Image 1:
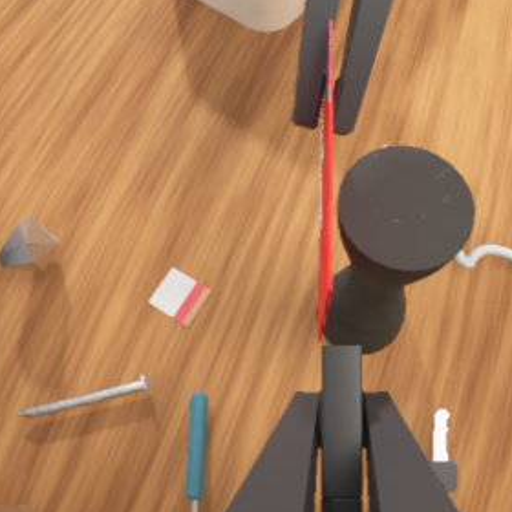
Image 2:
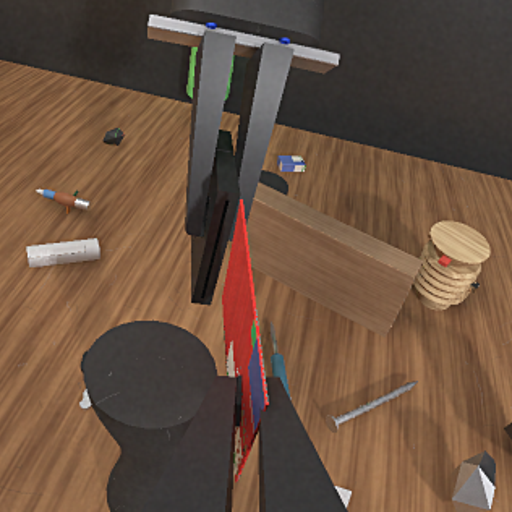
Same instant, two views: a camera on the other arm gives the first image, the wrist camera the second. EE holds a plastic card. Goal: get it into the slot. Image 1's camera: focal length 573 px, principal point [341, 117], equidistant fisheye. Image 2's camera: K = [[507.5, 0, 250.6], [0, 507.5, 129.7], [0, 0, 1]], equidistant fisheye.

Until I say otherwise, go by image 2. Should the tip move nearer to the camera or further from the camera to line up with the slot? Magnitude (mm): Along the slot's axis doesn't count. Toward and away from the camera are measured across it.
further, 8 mm
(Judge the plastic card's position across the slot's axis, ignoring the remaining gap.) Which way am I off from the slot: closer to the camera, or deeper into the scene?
Closer to the camera.
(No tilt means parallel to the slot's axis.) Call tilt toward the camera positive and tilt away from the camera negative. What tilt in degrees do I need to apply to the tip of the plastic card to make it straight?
-4°
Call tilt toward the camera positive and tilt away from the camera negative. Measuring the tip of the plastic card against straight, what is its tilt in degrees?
+4°
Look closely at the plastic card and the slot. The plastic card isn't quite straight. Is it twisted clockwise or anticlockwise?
anticlockwise
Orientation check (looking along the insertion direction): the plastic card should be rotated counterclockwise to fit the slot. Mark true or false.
False
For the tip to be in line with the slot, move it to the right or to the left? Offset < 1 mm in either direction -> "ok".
left
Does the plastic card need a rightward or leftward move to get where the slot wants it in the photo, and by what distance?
Leftward, 7 mm
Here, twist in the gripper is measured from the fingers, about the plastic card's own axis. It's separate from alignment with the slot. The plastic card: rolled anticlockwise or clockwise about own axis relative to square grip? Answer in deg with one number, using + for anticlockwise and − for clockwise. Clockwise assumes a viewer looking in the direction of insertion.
-9
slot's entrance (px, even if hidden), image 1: [341, 361]
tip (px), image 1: [323, 320]
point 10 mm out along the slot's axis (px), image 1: [341, 327]
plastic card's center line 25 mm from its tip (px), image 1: [324, 237]
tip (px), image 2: [231, 252]
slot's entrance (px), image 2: [214, 252]
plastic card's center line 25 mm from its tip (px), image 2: [235, 298]
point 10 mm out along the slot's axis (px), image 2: [215, 267]
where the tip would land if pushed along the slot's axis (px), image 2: [229, 237]
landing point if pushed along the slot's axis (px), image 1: [323, 357]
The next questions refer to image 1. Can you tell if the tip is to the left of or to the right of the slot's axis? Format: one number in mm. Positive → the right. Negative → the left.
-5
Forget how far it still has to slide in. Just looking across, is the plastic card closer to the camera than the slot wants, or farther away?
closer
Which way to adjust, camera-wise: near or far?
Far.
